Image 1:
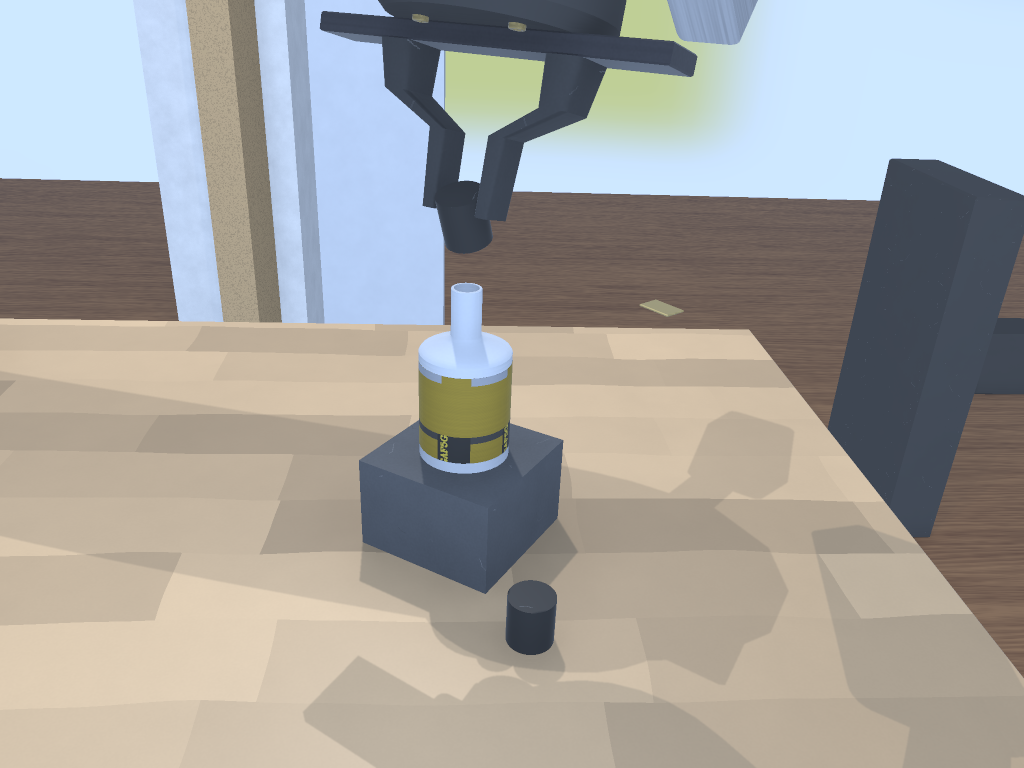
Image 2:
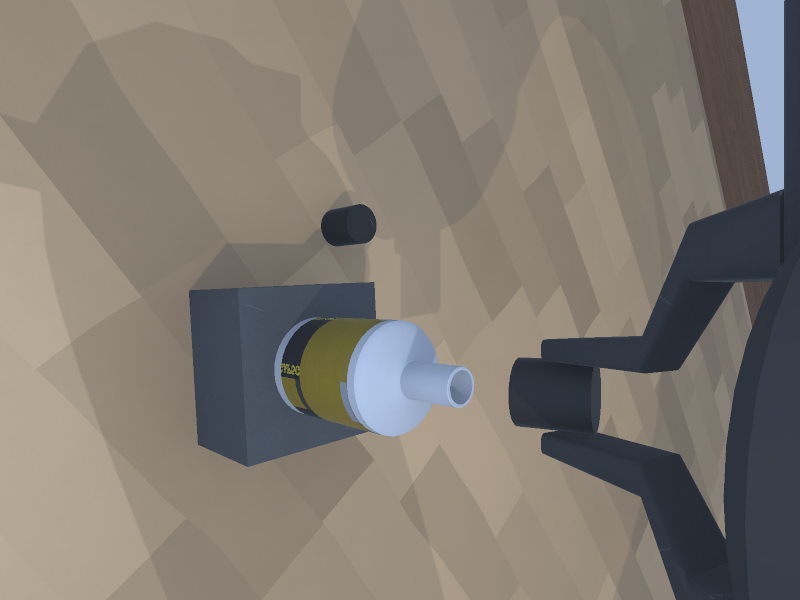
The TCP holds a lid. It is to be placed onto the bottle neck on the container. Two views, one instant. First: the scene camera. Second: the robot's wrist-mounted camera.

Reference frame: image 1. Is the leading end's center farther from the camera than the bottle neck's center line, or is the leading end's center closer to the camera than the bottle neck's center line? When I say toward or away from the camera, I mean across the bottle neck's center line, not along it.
Closer
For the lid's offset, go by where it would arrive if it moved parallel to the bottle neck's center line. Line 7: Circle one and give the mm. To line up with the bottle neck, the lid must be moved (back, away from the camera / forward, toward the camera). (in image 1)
Back, away from the camera, 0.8 mm
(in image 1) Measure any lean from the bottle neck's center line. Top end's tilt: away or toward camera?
toward
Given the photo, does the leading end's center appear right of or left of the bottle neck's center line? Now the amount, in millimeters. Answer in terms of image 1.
Right, 0.5 mm
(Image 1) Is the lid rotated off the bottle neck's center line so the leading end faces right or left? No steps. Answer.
Right
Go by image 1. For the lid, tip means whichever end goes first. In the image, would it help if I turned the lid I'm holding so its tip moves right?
No
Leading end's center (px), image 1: (469, 240)
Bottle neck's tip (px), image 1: (466, 287)
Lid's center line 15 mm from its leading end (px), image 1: (460, 199)
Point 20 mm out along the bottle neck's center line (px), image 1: (467, 228)
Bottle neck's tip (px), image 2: (461, 387)
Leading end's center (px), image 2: (517, 391)
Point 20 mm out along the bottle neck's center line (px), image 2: (530, 397)
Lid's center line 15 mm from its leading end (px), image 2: (586, 396)
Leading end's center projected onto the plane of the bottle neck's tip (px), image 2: (462, 383)
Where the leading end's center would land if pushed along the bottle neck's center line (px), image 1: (468, 288)
